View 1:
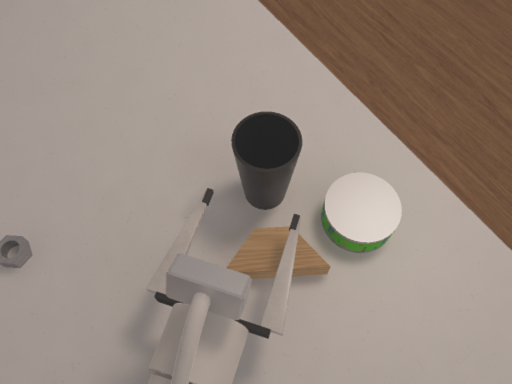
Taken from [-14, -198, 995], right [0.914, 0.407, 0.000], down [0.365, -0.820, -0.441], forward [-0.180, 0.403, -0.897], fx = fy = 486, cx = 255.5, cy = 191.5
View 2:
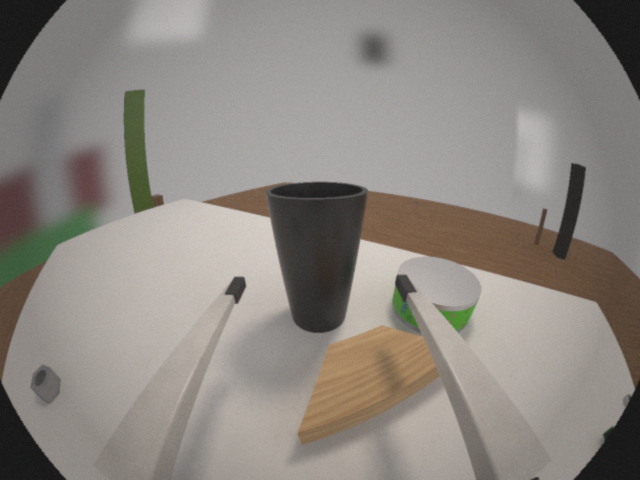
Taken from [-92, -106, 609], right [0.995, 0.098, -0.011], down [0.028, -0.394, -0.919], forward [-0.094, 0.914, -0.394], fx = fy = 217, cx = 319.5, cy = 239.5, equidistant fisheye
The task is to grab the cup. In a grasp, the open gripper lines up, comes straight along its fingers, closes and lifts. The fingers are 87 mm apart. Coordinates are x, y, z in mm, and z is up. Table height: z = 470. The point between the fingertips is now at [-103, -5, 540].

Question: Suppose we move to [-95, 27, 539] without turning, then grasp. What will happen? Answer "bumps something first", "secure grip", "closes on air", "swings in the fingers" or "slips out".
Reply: slips out

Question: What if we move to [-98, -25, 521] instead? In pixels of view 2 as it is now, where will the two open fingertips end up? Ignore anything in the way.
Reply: [246, 328] and [403, 325]

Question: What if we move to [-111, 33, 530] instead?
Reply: [257, 263] and [372, 261]

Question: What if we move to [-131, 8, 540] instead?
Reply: [216, 267] and [347, 267]
